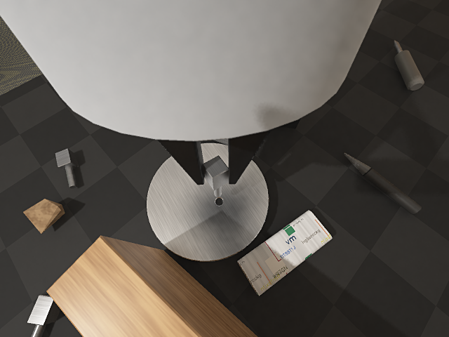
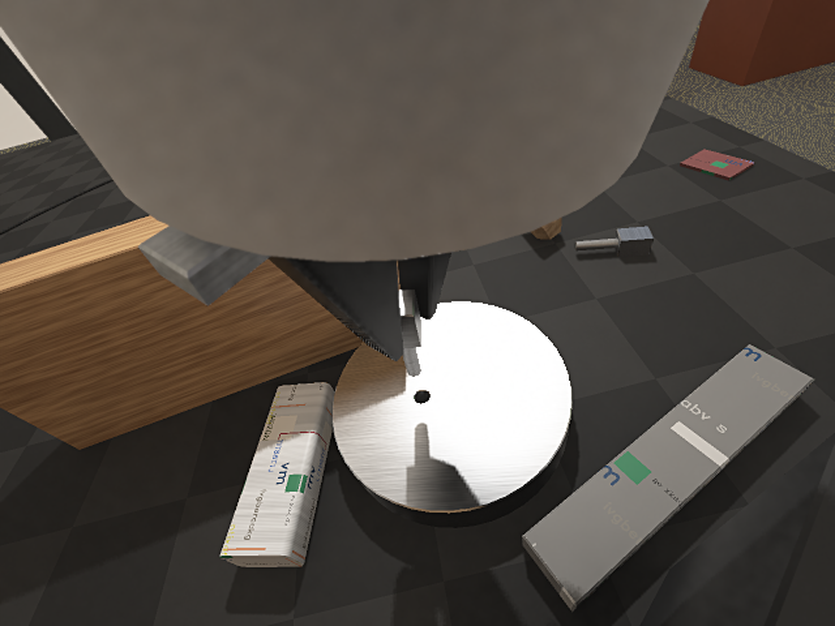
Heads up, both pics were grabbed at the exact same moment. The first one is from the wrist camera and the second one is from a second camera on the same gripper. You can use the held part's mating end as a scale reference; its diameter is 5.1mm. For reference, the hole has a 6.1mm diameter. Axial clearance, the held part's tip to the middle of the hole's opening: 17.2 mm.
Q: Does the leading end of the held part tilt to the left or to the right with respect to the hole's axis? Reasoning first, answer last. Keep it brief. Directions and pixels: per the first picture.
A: Leading end at (217, 193)
30 mm back along its center line: (216, 172)
If it were straight, that would be at (215, 176)
The difference has a component of 1.5 px to the right
At about 1.8 px/mm, that's 1.5 / 1.8 = 0.8 mm
Its top leans asin(0.8 / 30) = 2° that way, so its leading end points to the left
Final answer: left

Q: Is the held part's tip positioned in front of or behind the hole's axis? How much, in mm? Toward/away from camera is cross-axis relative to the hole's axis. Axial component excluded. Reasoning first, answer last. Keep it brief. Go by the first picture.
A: The first picture: leading end at (217, 193), hole at (219, 201)
The second picture: leading end at (414, 371), hole at (422, 396)
Let g be the gap along the axis, d the offset away from the first picture's camera, and s the offset to the right in the first picture
s ≈ -0.1 mm
In the first picture it looks 5.3 mm out along the axis: 0.28 g + 0.96 d = 5.3
In the second picture it looks 9.3 mm out along the axis: 0.56 g - 0.56 d - 0.61 s = 9.3
Solving: g = 17.0 mm, d = 0.5 mm
Final answer: behind, 0.5 mm

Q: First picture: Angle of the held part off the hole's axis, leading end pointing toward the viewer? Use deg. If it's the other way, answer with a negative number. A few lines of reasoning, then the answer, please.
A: If it were straight, the held part would be seen about 18° from end-on
It's seen about 23° from end-on
Its top leans 23 - 18 = 5° away from the viewer, so its leading end points toward the viewer
Final answer: +5
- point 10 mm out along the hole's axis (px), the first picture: (218, 197)
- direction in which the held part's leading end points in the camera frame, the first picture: [-0.01, 0.50, 0.87]
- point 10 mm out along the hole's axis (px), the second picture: (416, 382)
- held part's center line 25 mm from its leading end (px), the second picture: (402, 328)
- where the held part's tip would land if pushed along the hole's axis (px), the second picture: (423, 396)
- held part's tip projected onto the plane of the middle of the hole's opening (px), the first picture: (218, 200)

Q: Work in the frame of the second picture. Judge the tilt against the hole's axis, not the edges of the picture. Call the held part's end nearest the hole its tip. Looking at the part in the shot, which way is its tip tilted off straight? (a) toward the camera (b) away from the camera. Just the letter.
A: b

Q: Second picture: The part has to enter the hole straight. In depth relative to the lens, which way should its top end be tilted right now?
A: Away from the lens
